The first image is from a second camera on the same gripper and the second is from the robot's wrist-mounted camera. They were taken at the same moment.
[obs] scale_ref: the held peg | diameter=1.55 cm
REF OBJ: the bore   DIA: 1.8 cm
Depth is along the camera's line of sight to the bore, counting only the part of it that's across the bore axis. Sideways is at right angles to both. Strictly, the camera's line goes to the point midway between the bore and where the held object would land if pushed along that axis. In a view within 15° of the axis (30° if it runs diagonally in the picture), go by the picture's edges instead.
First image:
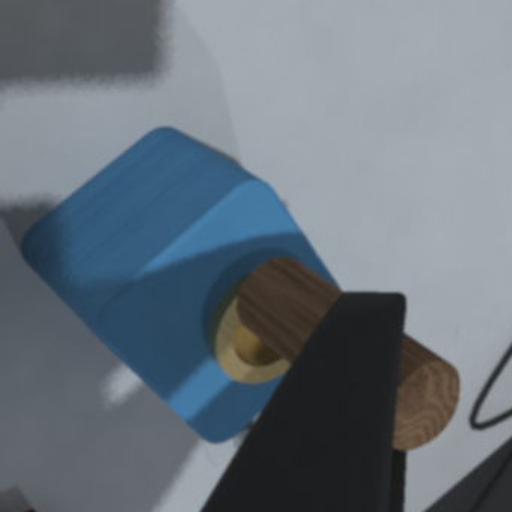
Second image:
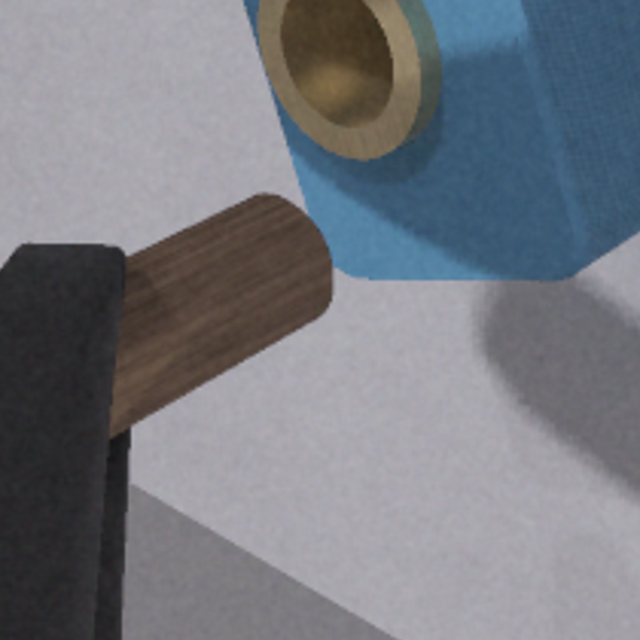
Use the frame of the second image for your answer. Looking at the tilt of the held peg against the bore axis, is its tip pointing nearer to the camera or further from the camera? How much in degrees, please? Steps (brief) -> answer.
If it were straight, the held peg would be seen about 53° from end-on
It's seen about 53° from end-on
Its rear end leans 53 - 53 = 0°
Answer: 0 degrees
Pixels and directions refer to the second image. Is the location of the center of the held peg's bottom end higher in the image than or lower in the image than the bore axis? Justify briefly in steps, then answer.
Tip at [292, 252], bore at [335, 54]
Gap along the axis ≈ 13.2 mm
Pushed straight in, it lands at [371, 211]
Its miss has a component of 157.0 px toward the bottom of the picture
Scale that way ≈ 8.54 px/mm
Offset = 157.0 / 8.54 = 18.4 mm
Answer: lower
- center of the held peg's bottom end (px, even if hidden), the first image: [269, 292]
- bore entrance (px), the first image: [271, 328]
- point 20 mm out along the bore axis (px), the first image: [325, 371]
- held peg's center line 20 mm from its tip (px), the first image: [331, 337]
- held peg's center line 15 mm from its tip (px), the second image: [193, 305]
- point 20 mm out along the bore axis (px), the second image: [208, 108]
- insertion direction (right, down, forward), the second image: [0.72, -0.29, 0.63]
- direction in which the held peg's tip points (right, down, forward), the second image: [0.73, -0.29, 0.62]
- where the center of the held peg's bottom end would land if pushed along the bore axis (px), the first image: [233, 265]
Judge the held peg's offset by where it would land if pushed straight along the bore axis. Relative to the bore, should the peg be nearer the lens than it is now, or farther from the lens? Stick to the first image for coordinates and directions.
Farther
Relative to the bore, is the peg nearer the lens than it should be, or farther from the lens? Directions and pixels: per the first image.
Nearer
